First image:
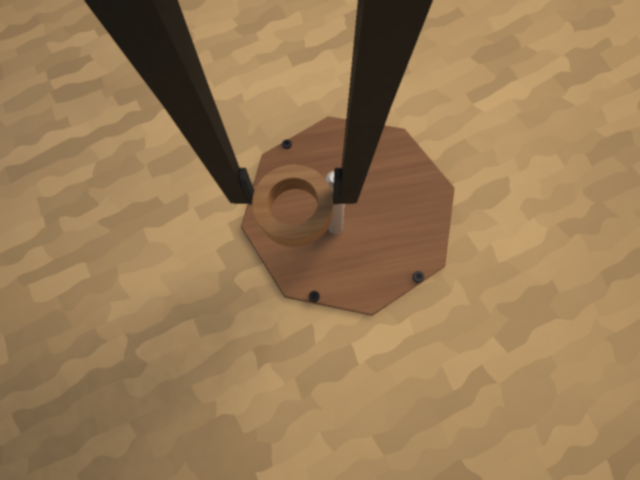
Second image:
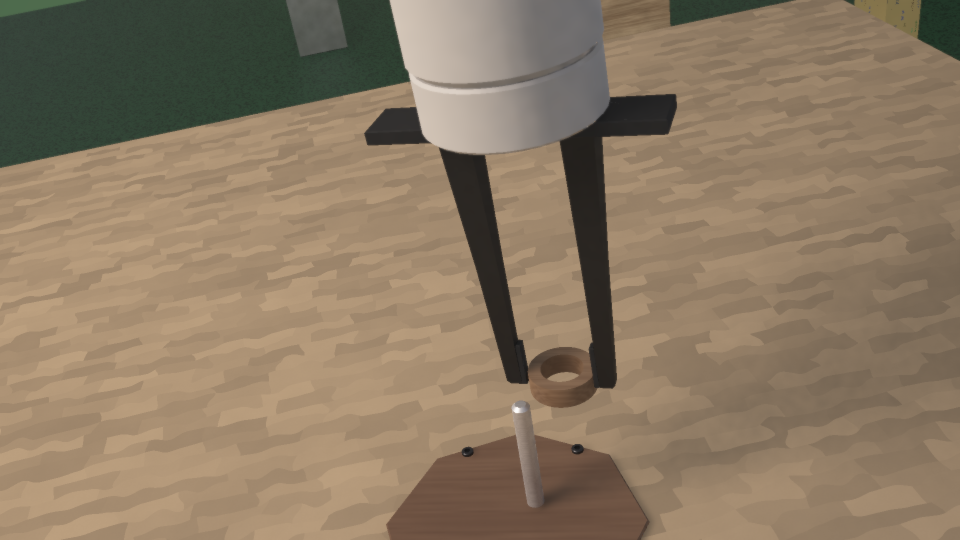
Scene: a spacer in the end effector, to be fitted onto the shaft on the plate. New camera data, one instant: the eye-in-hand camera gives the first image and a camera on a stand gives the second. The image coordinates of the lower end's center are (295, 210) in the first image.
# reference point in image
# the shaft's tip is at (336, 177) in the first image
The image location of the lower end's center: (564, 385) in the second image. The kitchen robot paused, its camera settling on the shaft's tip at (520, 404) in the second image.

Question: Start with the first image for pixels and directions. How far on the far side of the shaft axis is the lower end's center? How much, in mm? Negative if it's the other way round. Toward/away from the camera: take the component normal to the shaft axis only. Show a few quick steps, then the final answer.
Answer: The first image: lower end at (295, 210), shaft at (336, 177)
The second image: lower end at (564, 385), shaft at (520, 404)
Let g be the gap along the axis, d the offset away from the first image's camera, and s the offset to the right in the first image
s ≈ -17.9 mm
In the first image it looks -13.2 mm out along the axis: 0.45 g + 0.89 d + 0.11 s = -13.2
In the second image it looks 5.0 mm out along the axis: 0.77 g - 0.62 d + 0.17 s = 5.0
Solving: g = 0.2 mm, d = -12.7 mm
Answer: -12.7

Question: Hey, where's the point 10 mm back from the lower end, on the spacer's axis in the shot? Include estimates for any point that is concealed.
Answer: (292, 200)

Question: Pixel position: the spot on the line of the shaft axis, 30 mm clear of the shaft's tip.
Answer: (336, 137)

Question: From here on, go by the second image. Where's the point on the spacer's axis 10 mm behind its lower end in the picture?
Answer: (561, 368)

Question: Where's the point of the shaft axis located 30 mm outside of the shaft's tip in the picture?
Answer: (511, 350)

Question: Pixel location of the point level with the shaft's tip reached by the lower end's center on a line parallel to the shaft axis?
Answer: (564, 386)

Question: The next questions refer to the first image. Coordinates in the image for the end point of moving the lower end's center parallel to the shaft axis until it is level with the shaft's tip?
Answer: (295, 211)
